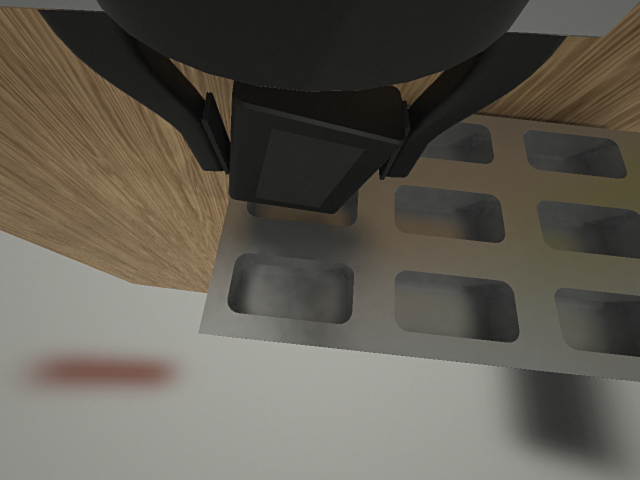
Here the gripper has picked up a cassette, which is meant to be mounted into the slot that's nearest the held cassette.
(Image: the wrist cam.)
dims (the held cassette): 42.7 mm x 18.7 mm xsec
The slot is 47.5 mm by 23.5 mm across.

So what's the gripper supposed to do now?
Tilt the cassette's rear end 15° left and 3° farther from the camera, pivoting on its leading end. Twist it 5° clockwise, as seen from its rear end. Shift the cassette 6.9 mm right. Then slide it straight in.

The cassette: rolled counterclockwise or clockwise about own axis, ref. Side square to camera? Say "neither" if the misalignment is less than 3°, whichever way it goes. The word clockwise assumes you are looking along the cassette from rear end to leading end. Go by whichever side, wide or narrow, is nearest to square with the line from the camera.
counterclockwise

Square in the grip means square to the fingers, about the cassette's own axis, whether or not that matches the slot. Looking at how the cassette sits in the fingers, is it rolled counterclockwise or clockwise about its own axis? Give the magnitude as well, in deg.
0°

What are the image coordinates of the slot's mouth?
[303, 197]

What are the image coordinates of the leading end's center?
[286, 186]

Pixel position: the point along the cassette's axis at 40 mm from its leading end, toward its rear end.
[318, 113]

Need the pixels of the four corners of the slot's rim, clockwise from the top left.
[254, 168], [359, 179], [356, 227], [244, 215]

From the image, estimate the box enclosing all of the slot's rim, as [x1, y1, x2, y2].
[244, 168, 359, 227]

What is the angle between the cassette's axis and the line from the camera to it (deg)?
31°

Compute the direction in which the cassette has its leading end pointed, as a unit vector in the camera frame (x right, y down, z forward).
[-0.30, 0.28, 0.91]

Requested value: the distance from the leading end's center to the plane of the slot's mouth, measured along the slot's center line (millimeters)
10.7 mm

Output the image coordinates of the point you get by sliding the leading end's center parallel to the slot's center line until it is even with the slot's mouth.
[287, 199]

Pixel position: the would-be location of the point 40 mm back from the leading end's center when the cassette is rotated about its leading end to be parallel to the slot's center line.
[278, 104]
